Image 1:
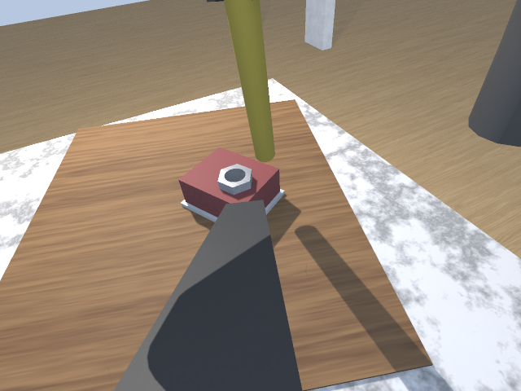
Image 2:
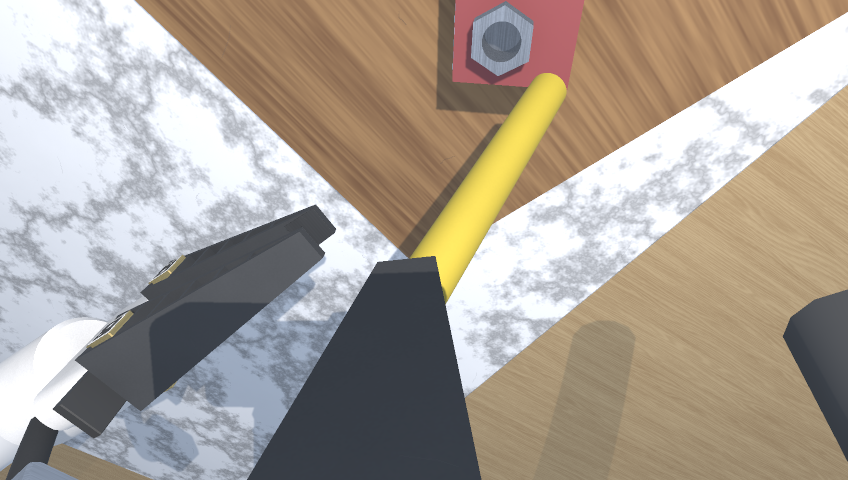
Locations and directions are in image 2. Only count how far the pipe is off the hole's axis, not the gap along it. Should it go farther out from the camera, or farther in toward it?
Farther in toward the camera, 17.4 mm.
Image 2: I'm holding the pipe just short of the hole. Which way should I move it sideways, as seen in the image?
Left.
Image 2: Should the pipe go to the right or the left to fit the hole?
It should go to the left.
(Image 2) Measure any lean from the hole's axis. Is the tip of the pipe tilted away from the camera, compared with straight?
No
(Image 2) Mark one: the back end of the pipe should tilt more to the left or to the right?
right
